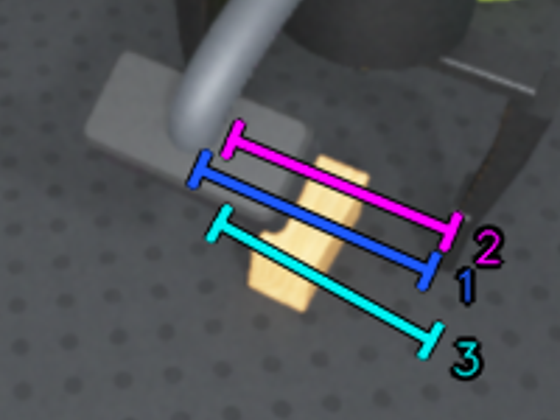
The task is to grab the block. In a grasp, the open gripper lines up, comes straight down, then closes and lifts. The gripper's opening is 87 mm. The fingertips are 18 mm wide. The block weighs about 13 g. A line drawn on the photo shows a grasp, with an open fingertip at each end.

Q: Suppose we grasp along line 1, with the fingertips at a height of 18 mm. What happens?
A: It's held firmly, and lifts cleanly.
